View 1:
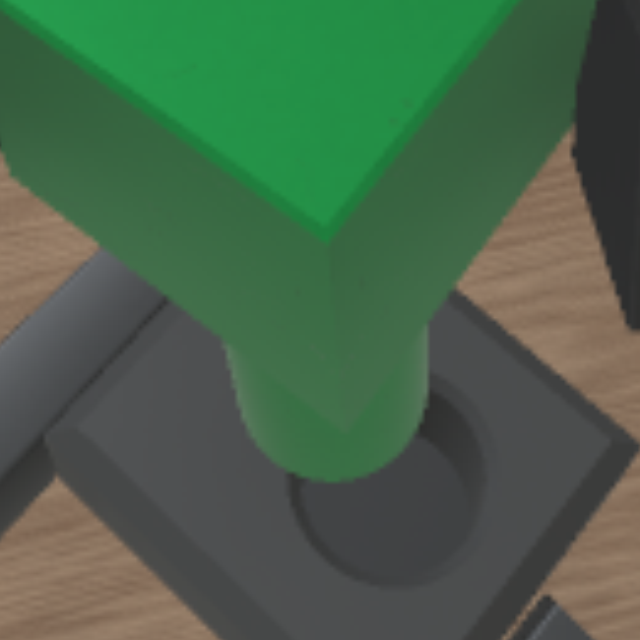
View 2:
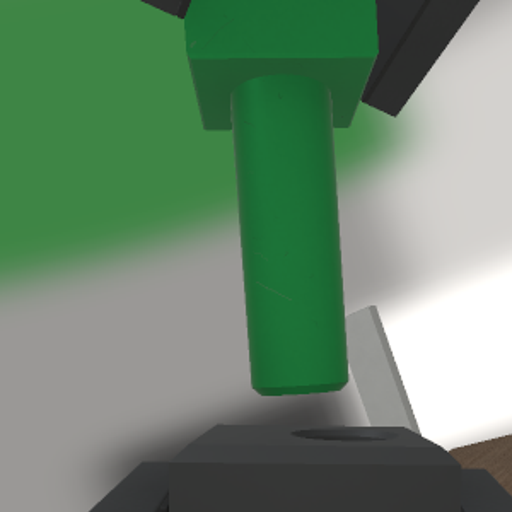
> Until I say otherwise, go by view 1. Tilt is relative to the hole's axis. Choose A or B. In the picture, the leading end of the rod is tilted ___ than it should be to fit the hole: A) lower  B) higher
A
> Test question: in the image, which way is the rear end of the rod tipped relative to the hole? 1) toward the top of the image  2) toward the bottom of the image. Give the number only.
1
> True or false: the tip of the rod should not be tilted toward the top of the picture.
False
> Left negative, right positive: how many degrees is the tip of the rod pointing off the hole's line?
4°
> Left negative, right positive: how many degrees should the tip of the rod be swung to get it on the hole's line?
-4°
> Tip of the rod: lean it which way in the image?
Left
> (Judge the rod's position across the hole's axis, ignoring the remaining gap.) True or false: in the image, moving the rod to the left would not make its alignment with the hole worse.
False
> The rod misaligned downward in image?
No
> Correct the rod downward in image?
Yes
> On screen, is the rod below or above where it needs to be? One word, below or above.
above
